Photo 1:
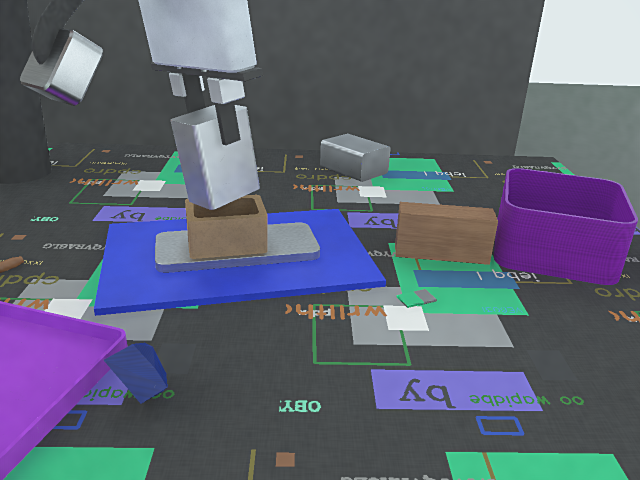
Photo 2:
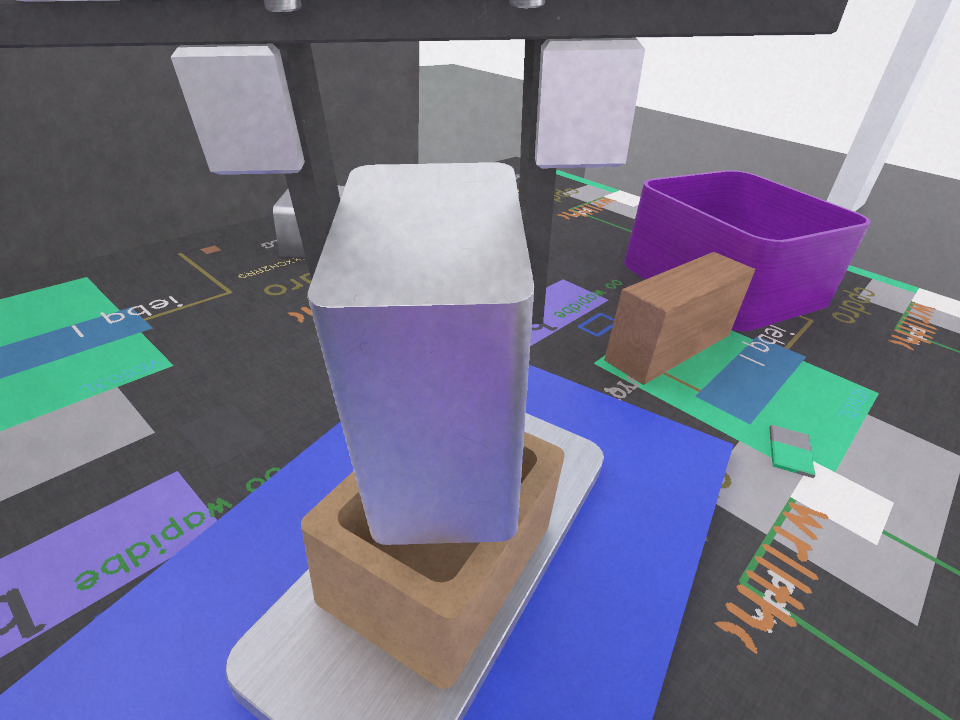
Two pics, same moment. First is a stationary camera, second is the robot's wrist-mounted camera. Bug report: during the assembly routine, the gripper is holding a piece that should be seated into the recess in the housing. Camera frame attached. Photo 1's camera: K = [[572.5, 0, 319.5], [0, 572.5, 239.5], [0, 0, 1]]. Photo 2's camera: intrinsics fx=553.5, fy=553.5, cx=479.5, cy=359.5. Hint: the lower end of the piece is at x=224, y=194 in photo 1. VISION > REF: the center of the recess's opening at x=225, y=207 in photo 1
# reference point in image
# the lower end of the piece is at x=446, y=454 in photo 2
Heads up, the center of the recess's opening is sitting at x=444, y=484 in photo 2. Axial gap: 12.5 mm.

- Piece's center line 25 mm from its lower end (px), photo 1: x=219, y=167
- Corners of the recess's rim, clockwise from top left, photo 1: x=192, y=201, x=253, y=197, x=259, y=214, x=194, y=218
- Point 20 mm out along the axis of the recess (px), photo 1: x=224, y=186
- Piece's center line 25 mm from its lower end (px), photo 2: x=441, y=391
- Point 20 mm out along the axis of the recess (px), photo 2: x=447, y=434
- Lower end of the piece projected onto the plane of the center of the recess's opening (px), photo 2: x=444, y=484
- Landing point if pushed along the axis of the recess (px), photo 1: x=225, y=207
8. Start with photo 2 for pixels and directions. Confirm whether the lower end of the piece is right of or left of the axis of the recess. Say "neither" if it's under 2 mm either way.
neither
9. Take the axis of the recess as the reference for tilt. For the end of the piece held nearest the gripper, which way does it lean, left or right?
left
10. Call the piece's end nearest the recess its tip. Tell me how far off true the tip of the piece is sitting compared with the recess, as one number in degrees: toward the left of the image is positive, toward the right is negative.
-5°
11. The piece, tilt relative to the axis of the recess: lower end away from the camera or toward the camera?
Away
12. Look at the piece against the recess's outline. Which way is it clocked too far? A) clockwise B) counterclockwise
B
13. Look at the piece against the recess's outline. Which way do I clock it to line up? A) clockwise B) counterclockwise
A
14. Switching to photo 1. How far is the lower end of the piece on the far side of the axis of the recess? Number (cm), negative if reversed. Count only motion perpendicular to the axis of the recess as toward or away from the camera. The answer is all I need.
0.0
